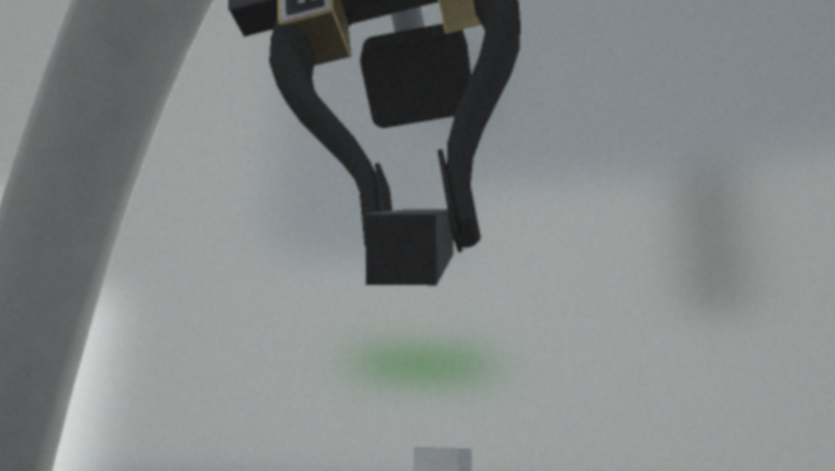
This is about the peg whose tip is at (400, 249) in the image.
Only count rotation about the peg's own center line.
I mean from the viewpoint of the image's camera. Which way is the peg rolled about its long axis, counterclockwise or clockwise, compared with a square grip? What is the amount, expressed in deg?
12° clockwise
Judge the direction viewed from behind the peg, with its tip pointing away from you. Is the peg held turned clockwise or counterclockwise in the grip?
Counterclockwise
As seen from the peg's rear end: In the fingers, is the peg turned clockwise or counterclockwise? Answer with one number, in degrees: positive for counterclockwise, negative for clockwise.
12
